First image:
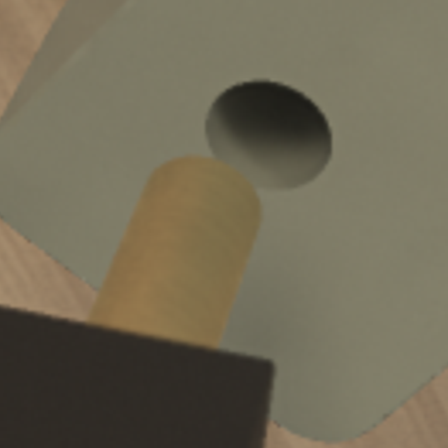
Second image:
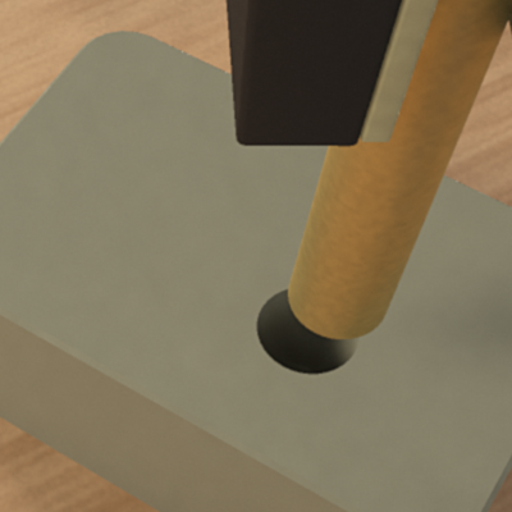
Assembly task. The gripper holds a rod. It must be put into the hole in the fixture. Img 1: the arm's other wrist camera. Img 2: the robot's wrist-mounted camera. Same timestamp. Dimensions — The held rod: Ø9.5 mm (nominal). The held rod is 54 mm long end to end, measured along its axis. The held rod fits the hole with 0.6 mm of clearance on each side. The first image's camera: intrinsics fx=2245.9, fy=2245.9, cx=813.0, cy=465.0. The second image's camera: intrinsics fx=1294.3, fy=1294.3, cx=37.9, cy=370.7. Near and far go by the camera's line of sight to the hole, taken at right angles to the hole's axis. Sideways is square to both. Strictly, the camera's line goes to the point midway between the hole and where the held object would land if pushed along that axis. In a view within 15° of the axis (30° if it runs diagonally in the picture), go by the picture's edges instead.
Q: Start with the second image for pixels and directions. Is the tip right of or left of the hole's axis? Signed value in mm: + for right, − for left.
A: 1.8

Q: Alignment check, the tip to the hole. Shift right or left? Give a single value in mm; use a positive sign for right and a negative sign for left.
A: -1.8

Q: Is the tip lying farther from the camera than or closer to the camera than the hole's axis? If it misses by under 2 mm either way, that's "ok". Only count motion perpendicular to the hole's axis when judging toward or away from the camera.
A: closer
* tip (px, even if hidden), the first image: (204, 202)
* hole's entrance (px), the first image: (269, 136)
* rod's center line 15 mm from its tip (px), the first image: (163, 308)
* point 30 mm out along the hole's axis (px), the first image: (194, 342)
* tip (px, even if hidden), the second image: (336, 299)
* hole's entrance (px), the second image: (307, 329)
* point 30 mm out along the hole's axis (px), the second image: (367, 144)
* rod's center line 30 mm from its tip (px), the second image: (411, 86)
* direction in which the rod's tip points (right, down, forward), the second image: [0.01, 0.49, 0.87]
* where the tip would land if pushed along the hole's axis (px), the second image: (317, 356)
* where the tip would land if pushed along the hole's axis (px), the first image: (230, 135)

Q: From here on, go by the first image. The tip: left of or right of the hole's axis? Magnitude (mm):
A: left, 3.0 mm

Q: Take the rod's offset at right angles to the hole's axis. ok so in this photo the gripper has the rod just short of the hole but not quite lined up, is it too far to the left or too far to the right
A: too far to the left
